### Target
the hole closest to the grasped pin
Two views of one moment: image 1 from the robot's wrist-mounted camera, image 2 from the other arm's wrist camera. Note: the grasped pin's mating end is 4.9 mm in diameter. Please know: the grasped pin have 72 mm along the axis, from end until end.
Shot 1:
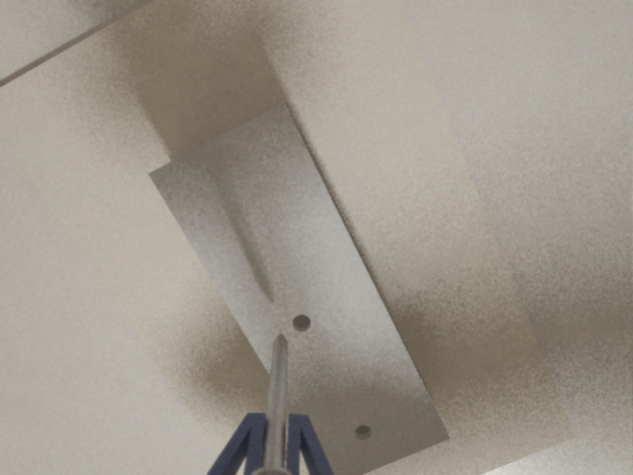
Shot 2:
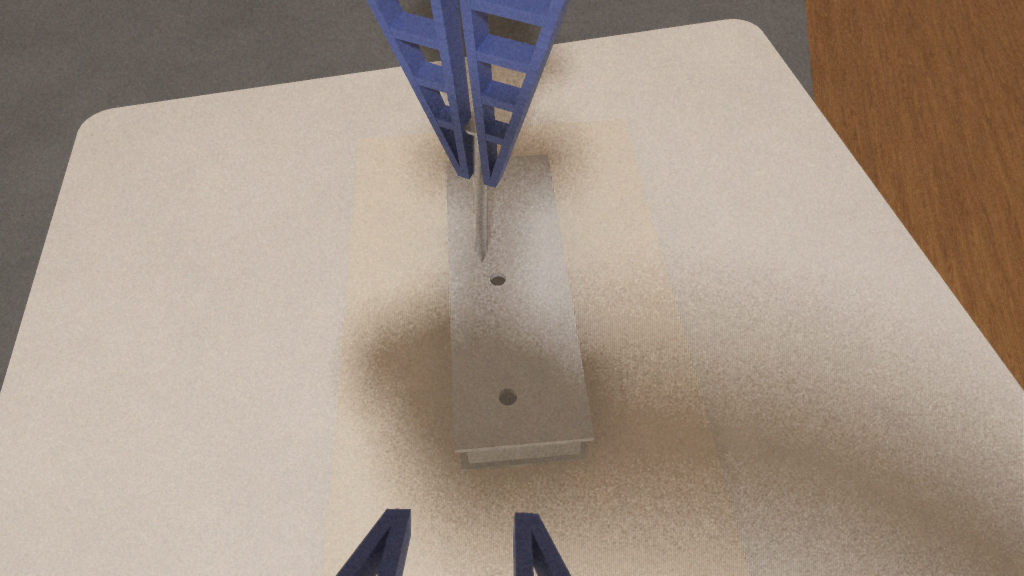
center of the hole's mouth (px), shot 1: (301, 323)
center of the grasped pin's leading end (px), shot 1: (281, 333)
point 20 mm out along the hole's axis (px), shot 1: (300, 351)
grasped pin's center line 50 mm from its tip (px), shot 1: (275, 424)
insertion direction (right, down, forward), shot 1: [-0.01, -0.28, 0.96]
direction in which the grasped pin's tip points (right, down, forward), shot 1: [-0.05, -0.23, 0.97]
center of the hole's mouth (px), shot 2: (497, 278)
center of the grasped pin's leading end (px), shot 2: (481, 261)
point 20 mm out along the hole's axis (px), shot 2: (495, 250)
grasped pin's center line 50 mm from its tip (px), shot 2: (479, 172)
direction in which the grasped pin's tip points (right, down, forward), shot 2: [-0.03, 0.57, 0.82]
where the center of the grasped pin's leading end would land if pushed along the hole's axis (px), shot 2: (483, 273)
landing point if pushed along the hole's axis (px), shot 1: (282, 322)
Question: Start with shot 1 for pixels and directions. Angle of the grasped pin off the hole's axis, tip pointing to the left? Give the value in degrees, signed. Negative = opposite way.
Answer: +2
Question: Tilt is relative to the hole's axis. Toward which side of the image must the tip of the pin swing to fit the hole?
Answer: Right
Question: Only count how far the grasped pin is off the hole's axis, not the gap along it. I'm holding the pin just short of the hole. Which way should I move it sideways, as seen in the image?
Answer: Right.
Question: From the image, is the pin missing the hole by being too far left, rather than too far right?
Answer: Yes
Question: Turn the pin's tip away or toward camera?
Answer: toward
